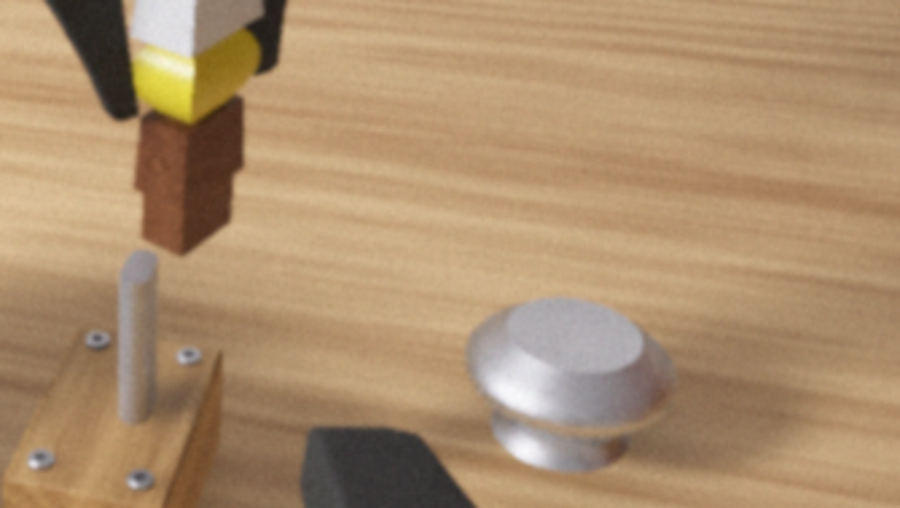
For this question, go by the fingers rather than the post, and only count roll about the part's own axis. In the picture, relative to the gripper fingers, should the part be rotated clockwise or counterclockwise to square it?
It should be rotated clockwise.
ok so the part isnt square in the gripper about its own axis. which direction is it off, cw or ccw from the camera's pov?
ccw
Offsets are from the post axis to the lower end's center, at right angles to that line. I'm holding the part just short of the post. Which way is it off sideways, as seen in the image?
Right.
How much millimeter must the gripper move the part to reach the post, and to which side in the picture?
8 mm to the left
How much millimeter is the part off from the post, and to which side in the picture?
8 mm to the right
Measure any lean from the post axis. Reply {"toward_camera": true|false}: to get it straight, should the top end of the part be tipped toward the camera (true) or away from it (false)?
{"toward_camera": false}
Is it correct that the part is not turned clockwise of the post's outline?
No
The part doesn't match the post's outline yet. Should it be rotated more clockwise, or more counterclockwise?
It should be rotated more counterclockwise.
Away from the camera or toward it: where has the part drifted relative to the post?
Away from it
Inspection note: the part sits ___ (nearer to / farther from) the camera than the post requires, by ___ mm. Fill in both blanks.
Farther from, 11 mm
